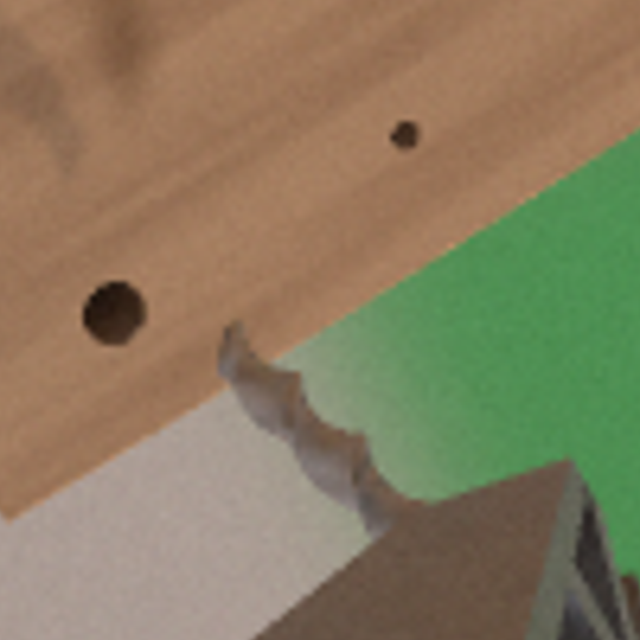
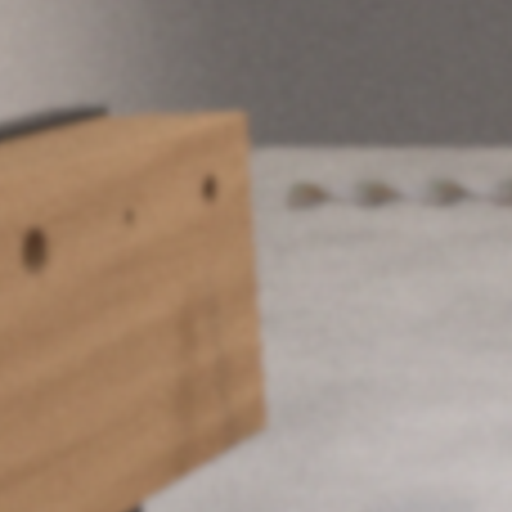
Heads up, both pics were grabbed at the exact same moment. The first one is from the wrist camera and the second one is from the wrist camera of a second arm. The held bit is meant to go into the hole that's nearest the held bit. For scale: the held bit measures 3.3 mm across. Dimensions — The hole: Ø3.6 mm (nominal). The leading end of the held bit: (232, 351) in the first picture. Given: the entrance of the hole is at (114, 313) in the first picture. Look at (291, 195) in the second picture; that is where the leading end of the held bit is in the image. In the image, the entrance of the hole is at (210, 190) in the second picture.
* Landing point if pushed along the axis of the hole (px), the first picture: (155, 284)
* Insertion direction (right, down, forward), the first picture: [-0.48, -0.08, 0.88]
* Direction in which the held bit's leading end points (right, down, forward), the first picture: [-0.44, -0.11, 0.89]
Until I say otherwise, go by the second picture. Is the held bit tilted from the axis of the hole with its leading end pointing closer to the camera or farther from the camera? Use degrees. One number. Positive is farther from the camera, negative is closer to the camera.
-2
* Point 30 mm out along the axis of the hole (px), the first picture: (334, 516)
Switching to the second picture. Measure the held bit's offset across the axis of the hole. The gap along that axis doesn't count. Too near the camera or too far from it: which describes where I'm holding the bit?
Too near the camera.
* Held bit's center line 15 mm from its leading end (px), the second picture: (415, 193)
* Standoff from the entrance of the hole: 1.2 cm
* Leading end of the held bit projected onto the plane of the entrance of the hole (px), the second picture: (199, 196)
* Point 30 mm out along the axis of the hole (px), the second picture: (450, 188)
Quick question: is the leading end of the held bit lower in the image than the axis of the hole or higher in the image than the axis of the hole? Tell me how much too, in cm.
0.1 cm lower
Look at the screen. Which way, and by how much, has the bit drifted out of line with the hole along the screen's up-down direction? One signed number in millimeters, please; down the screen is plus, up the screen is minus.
+1 mm
